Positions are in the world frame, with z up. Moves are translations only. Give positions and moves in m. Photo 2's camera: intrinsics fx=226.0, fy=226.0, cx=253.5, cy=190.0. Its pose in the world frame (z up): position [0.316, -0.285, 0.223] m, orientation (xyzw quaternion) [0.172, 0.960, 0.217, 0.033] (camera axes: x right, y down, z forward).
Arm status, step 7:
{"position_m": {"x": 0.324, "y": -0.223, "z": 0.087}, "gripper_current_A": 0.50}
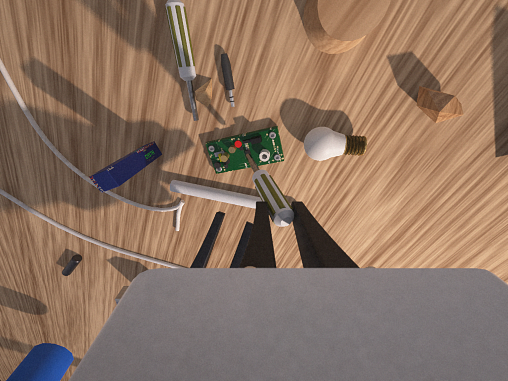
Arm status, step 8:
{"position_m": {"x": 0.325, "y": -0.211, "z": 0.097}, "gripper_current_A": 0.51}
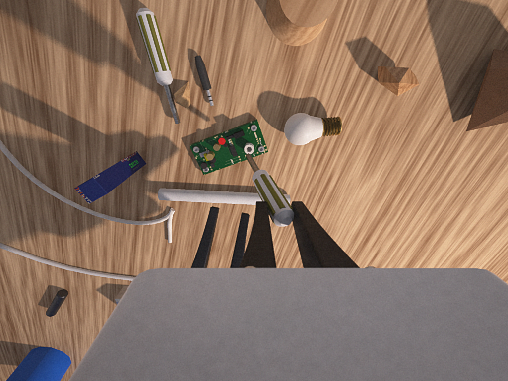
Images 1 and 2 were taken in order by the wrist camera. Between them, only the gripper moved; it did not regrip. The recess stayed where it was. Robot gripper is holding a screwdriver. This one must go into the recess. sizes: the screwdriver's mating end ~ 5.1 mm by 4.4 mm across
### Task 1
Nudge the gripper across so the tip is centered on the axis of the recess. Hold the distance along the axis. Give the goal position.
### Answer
{"x": 0.324, "y": -0.212, "z": 0.097}
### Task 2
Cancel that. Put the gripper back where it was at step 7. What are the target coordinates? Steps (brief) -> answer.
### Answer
Now at {"x": 0.325, "y": -0.211, "z": 0.097}
Move by {"x": -0.001, "y": -0.012, "z": -0.010}
x: 0.325 - 0.001 = 0.324
y: -0.211 - 0.012 = -0.223
z: 0.097 - 0.010 = 0.087
=> {"x": 0.324, "y": -0.223, "z": 0.087}
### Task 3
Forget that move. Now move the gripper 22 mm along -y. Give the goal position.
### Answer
{"x": 0.325, "y": -0.233, "z": 0.097}
